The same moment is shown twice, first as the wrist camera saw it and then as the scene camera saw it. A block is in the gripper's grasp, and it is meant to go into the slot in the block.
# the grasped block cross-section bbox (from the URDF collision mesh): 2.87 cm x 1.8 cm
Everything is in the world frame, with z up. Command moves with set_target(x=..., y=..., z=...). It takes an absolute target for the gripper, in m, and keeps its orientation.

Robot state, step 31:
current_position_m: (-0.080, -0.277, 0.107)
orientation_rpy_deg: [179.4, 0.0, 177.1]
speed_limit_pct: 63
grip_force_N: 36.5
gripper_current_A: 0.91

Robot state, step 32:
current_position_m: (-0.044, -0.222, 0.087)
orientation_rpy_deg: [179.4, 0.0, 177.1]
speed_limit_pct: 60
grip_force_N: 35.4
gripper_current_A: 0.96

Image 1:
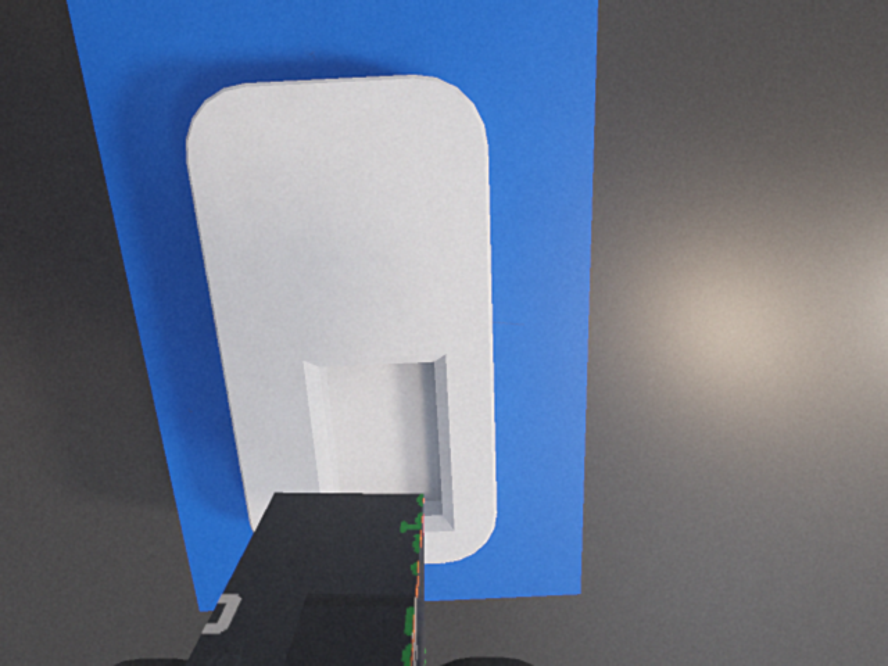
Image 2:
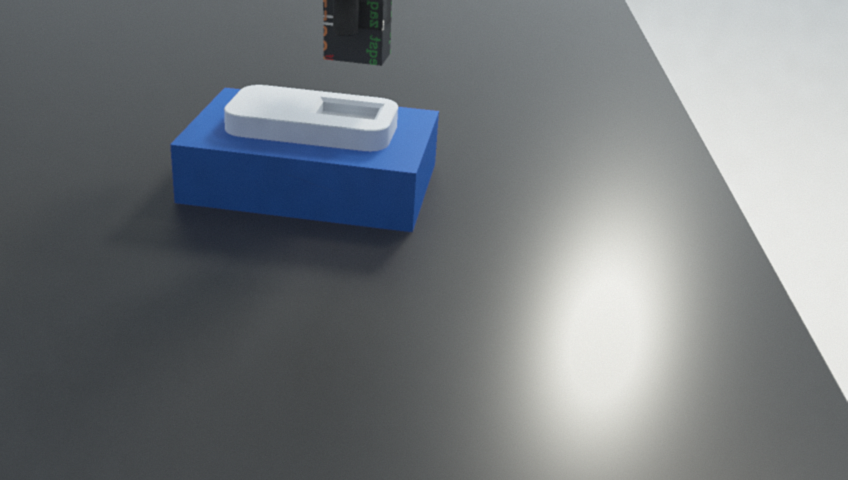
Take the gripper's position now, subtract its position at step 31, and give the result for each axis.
(0.036, 0.055, -0.020)
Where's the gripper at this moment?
(-0.044, -0.222, 0.087)
